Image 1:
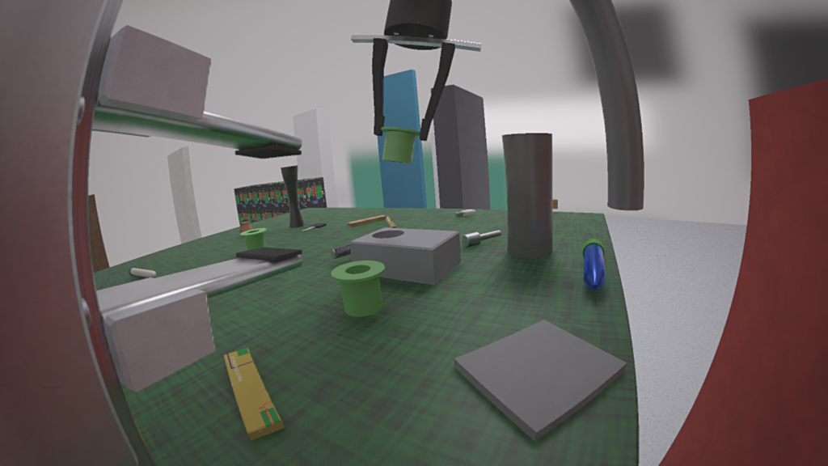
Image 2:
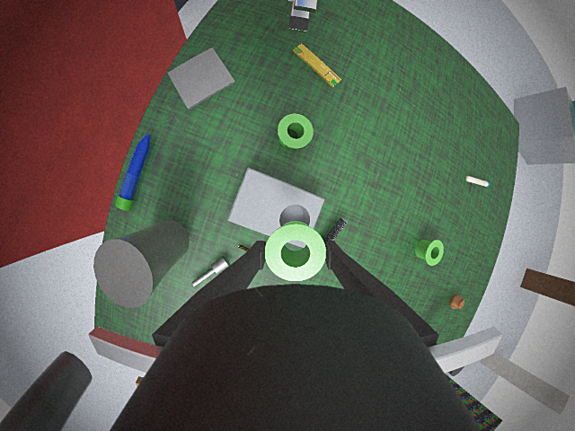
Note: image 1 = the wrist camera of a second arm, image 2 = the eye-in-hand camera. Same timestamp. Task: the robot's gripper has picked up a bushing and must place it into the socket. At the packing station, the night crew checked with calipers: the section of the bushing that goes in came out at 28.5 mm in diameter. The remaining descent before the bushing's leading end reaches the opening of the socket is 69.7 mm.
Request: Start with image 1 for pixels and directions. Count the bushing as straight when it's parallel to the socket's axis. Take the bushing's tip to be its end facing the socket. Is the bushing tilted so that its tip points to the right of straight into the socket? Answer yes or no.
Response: no
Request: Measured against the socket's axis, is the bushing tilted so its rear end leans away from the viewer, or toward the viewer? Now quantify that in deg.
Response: away, 3°
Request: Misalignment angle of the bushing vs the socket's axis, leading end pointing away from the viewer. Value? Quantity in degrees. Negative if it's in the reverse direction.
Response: -3
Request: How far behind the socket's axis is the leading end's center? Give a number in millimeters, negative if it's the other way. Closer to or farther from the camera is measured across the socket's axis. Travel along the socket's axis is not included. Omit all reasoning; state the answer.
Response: 1.9
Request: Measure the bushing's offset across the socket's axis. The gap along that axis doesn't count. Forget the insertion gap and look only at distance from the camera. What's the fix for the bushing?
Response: Move it toward the camera.
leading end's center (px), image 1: [396, 161]
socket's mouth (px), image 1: [388, 234]
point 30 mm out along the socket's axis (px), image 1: [385, 204]
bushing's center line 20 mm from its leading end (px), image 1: [399, 141]
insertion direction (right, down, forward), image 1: [0.08, 0.97, 0.24]
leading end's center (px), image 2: [295, 239]
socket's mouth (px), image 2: [295, 220]
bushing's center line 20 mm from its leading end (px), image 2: [295, 248]
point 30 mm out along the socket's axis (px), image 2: [301, 224]
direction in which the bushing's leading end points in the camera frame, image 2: [0.00, -0.16, 0.99]
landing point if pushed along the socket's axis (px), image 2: [281, 225]
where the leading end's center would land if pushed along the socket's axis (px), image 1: [403, 232]
